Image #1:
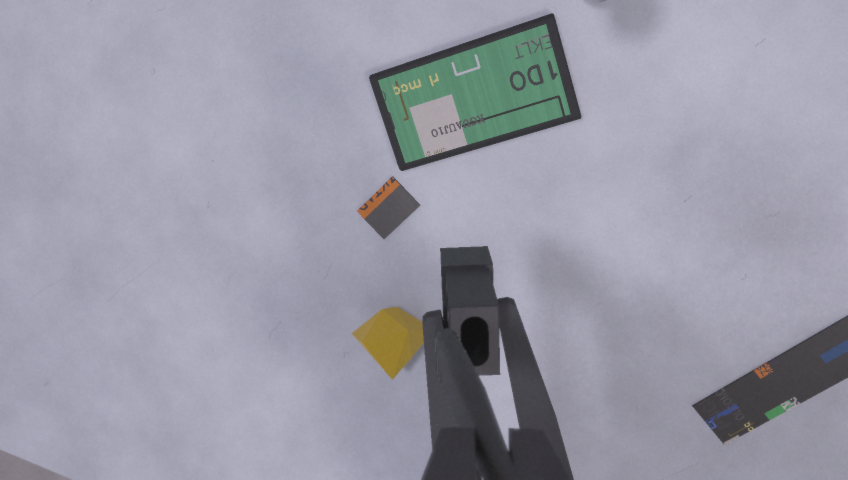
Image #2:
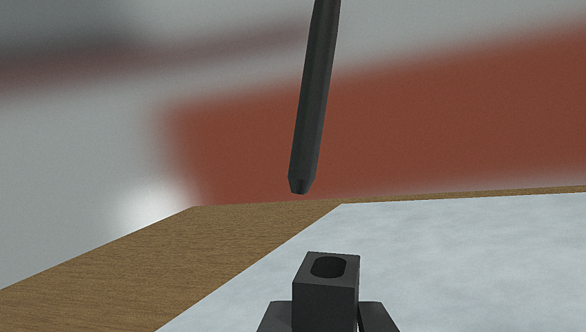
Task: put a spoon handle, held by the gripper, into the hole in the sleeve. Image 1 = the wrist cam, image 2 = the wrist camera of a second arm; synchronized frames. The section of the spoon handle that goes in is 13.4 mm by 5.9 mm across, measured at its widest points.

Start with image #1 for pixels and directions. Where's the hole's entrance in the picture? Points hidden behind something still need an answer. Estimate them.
[474, 341]

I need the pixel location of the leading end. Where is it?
[444, 348]

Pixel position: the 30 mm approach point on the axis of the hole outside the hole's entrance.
[482, 388]

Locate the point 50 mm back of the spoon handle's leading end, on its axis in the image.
[478, 425]

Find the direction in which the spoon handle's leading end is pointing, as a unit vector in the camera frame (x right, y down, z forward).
[-0.10, -0.15, 0.98]

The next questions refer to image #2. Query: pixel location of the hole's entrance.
[328, 266]

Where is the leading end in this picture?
[299, 192]

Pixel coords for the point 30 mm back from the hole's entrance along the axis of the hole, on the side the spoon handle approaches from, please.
[332, 147]

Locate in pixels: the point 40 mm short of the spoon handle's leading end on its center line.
[323, 37]

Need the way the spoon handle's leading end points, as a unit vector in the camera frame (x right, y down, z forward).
[-0.15, 0.99, 0.08]

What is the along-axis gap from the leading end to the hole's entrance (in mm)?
17 mm

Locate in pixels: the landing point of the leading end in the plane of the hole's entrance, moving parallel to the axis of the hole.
[298, 256]

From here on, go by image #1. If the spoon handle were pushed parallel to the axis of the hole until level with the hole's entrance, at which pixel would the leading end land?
[443, 324]

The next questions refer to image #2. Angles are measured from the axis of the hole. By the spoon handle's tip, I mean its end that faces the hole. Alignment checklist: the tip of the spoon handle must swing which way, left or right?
right

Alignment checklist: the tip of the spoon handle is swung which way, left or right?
left

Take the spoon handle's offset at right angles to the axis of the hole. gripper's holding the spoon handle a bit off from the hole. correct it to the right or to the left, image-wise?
to the right

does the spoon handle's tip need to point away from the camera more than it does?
yes

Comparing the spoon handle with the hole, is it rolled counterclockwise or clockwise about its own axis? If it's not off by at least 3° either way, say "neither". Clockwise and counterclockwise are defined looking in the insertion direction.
neither

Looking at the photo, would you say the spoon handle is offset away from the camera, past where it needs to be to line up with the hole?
Yes

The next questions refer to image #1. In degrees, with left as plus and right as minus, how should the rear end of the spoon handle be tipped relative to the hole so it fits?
+7°

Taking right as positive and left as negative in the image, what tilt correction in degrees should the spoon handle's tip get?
7°
